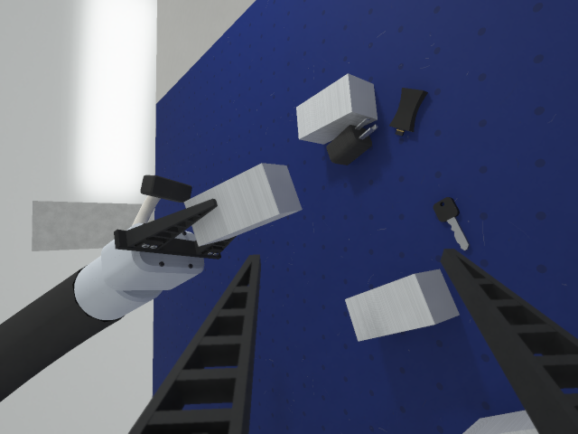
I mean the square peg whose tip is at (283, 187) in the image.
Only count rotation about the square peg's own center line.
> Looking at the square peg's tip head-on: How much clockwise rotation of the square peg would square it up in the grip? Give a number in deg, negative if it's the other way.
17
